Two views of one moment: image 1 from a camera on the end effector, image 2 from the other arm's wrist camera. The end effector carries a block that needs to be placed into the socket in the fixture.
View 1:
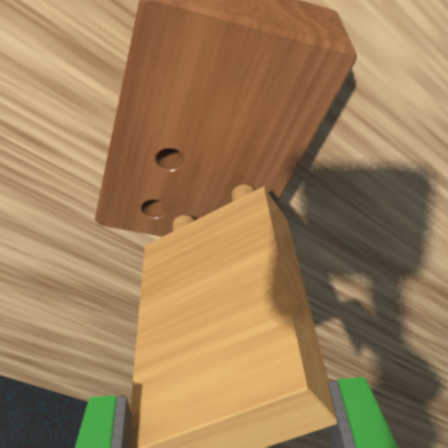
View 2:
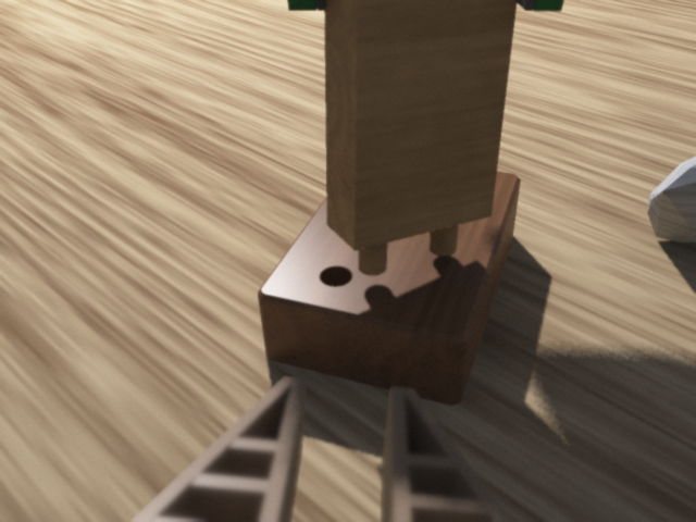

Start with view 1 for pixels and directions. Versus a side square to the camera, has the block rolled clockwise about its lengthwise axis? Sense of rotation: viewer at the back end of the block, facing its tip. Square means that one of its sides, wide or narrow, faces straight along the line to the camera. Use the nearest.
no

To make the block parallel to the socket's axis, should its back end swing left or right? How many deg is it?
left, 1°

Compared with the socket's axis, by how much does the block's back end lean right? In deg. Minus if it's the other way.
1

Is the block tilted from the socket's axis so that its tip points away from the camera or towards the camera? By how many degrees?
away, 7°

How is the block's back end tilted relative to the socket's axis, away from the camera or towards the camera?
towards

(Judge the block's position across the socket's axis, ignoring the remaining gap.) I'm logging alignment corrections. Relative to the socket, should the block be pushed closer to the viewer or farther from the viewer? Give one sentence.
It should be pushed closer to the viewer.

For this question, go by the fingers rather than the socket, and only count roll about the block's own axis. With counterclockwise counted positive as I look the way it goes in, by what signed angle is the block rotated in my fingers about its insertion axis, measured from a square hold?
28°

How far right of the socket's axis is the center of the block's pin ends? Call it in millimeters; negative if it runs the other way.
17.8

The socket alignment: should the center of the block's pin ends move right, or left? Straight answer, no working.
left

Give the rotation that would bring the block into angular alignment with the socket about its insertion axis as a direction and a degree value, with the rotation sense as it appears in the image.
anticlockwise 42 deg

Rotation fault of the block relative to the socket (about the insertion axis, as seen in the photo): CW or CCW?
CW
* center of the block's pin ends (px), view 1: (213, 208)
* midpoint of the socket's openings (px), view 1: (161, 185)
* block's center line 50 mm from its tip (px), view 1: (222, 326)
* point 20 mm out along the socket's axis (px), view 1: (158, 229)
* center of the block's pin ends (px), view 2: (408, 259)
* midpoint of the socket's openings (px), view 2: (350, 253)
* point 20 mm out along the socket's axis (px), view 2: (348, 197)
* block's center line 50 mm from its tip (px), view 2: (417, 90)
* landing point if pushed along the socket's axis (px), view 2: (407, 269)
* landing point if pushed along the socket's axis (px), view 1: (213, 201)

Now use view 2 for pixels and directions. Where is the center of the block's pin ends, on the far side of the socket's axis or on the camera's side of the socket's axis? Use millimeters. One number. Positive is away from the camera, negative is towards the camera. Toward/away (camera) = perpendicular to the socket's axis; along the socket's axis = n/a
-8.3

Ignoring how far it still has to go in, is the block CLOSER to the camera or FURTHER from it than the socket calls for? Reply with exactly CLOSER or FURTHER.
CLOSER

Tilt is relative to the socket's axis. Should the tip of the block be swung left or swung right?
It should be swung right.

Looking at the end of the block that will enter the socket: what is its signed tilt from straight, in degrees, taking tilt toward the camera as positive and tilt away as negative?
7°

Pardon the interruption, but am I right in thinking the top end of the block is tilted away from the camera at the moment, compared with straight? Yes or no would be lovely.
Yes
